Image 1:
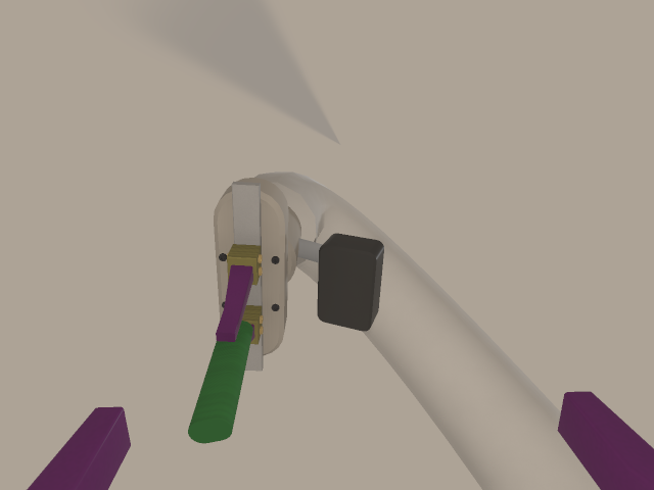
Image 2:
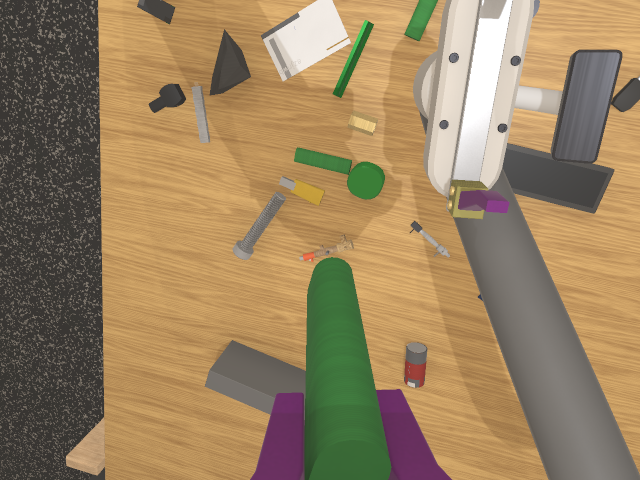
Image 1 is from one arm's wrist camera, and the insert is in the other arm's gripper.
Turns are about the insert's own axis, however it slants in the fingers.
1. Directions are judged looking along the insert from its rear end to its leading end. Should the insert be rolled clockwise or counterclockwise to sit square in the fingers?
counterclockwise

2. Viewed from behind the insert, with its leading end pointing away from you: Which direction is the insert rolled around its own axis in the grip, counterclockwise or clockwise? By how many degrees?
clockwise, 16°

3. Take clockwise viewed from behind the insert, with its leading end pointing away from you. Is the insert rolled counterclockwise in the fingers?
no

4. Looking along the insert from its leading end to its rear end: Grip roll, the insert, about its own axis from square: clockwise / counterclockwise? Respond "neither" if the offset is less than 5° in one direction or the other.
counterclockwise
